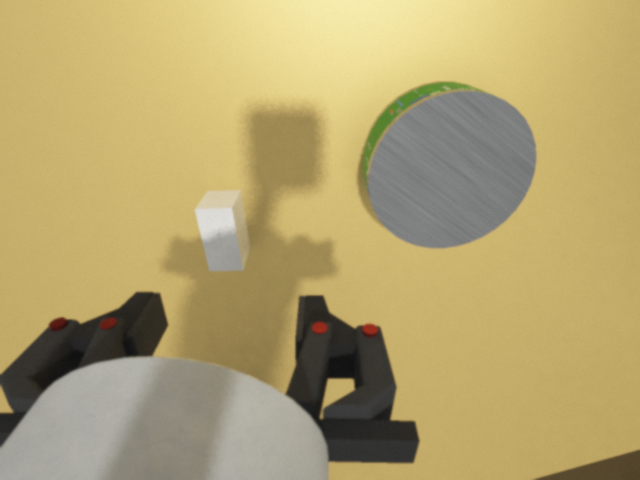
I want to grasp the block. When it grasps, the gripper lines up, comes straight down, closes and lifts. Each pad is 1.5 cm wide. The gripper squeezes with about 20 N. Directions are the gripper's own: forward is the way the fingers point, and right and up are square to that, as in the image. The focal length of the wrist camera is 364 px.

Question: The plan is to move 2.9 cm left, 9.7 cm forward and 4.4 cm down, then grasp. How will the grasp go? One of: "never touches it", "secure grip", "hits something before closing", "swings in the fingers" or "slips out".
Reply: secure grip

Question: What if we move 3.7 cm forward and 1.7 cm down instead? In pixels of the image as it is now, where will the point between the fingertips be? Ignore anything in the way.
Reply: (252, 284)

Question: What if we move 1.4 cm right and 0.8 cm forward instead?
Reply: (272, 297)

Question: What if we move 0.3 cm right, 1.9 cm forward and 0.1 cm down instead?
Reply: (248, 279)

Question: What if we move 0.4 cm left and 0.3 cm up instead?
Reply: (219, 303)

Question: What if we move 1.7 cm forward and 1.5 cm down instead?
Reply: (244, 310)

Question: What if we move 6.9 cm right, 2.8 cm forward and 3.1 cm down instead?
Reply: (399, 323)

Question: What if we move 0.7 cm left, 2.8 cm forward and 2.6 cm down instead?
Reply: (235, 311)
